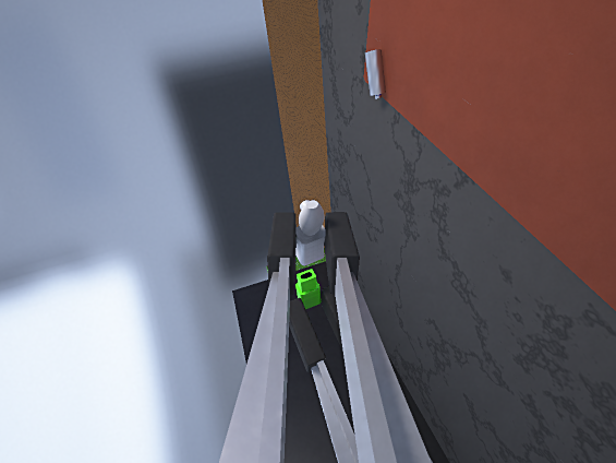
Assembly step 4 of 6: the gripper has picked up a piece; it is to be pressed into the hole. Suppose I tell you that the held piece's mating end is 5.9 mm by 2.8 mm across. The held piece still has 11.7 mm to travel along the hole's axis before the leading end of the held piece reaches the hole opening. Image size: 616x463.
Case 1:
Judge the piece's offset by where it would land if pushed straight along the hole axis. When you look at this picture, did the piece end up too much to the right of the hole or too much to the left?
right
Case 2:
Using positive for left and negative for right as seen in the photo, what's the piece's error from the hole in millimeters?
-2.4 mm
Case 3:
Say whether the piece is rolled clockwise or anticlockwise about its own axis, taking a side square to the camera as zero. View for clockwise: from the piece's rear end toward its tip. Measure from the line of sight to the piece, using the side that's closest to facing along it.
Anticlockwise
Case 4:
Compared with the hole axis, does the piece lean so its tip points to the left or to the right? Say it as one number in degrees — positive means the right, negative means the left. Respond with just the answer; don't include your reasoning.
-4
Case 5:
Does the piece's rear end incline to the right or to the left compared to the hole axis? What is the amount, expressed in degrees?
4° right
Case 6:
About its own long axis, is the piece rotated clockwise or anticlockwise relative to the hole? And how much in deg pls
Unclear from this view: probably between 18° clockwise and 13° anticlockwise. A closer look or another angle would help.
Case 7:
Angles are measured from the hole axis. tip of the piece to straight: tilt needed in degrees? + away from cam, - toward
-13°
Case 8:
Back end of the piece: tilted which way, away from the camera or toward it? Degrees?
Toward the camera, 13°
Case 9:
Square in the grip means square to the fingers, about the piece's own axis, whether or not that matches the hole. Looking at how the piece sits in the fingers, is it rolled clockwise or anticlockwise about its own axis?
Anticlockwise
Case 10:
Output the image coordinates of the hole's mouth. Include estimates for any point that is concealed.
(306, 275)
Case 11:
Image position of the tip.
(309, 261)
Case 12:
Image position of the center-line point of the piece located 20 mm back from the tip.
(310, 241)
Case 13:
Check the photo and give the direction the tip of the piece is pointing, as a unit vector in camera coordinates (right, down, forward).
[0.01, 0.59, 0.80]
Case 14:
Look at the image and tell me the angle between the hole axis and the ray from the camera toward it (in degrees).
39
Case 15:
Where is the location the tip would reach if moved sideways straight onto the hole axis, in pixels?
(304, 261)
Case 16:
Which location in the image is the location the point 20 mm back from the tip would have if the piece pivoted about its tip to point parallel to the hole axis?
(306, 234)
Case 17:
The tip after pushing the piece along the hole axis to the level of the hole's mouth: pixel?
(310, 275)
